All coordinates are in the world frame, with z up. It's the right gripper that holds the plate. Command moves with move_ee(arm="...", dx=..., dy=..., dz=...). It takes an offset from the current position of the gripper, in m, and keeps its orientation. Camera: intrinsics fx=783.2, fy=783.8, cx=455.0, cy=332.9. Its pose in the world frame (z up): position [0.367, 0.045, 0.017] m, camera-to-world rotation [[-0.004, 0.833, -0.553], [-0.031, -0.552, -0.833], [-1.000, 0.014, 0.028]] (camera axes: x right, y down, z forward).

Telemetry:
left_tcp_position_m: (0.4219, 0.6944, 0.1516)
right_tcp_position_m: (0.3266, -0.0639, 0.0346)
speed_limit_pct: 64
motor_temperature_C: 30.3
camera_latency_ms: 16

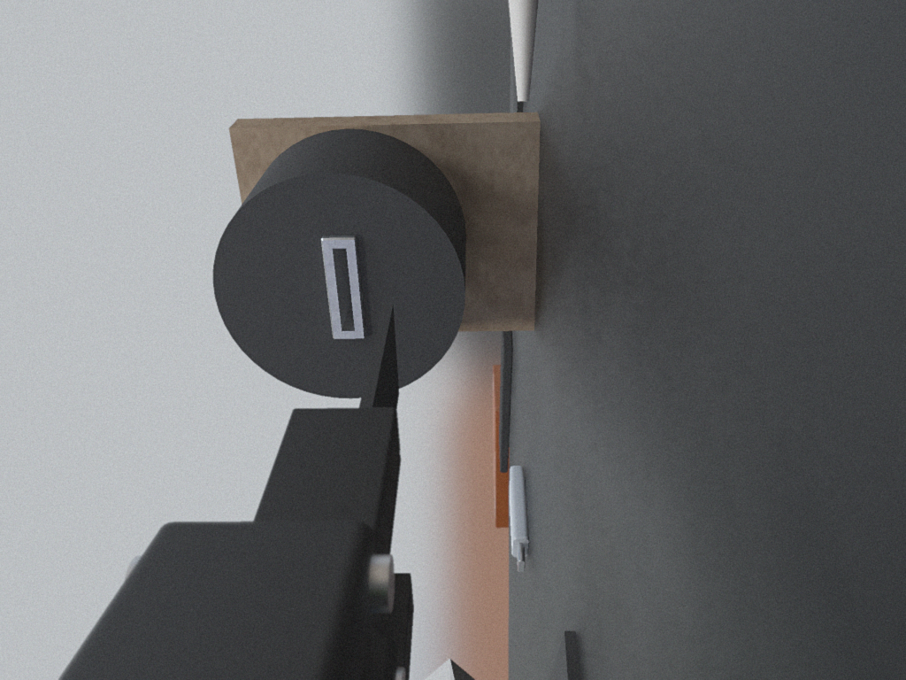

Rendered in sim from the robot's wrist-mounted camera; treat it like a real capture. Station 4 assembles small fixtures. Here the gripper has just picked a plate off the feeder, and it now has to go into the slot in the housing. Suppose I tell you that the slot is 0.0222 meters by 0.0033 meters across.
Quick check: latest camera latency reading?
16 ms
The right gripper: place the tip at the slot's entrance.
move_ee(arm="right", dx=-0.0257, dy=-0.0140, dz=0.0140)
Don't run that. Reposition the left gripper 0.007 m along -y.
move_ee(arm="left", dx=0.0000, dy=-0.0070, dz=0.0000)
